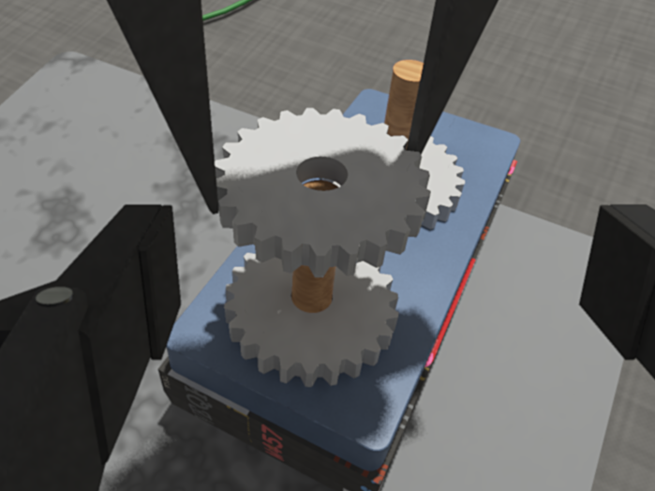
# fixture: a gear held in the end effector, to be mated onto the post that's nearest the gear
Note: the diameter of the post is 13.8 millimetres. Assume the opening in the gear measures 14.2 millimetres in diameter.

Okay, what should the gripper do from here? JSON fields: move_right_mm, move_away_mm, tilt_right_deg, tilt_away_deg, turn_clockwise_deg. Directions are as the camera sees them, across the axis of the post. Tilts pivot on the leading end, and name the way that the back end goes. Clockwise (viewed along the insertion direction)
{"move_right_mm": 0.0, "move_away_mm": 0.0, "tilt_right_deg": 0, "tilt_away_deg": 0, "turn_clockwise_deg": 0}
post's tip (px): (320, 196)
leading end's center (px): (320, 195)
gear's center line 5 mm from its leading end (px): (321, 182)
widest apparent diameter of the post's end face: 48 px
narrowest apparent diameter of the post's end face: 33 px
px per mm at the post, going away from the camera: 2.4
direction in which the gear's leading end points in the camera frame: [-0.03, 0.67, 0.74]
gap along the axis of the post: 0.4 mm
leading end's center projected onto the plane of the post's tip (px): (320, 195)
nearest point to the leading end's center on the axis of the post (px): (320, 195)
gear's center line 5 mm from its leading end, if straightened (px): (321, 181)
